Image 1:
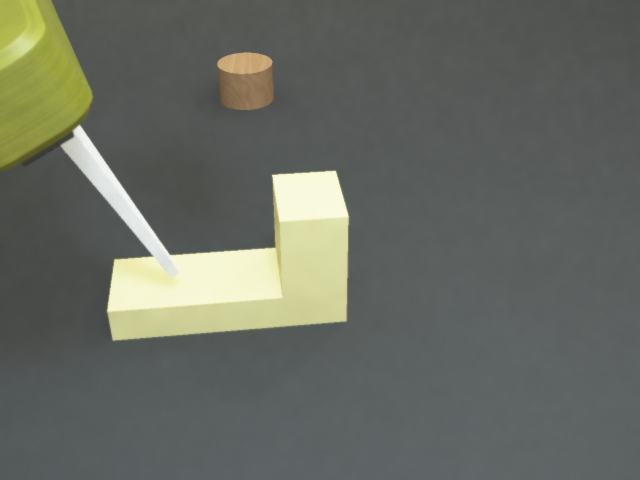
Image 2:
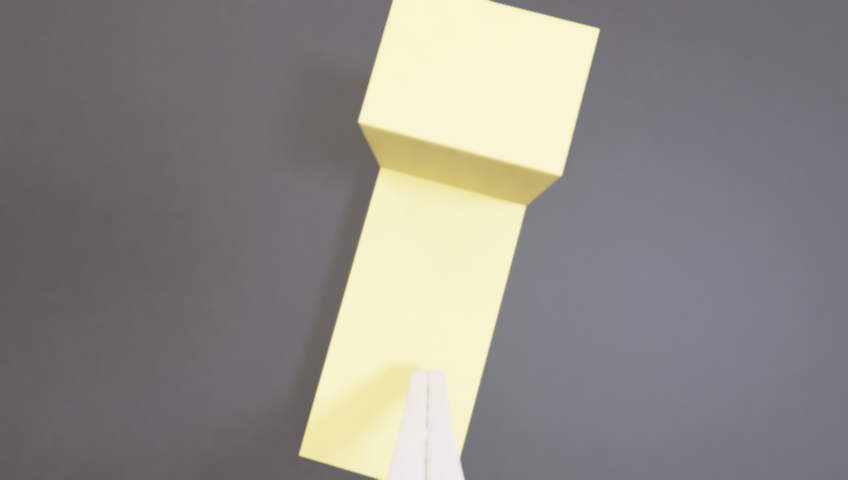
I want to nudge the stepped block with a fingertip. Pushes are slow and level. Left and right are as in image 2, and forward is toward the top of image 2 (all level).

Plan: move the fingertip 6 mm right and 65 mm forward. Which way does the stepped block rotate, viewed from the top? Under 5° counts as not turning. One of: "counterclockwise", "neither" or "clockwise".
neither

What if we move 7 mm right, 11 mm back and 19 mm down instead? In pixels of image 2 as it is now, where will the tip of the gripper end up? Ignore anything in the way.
(453, 402)
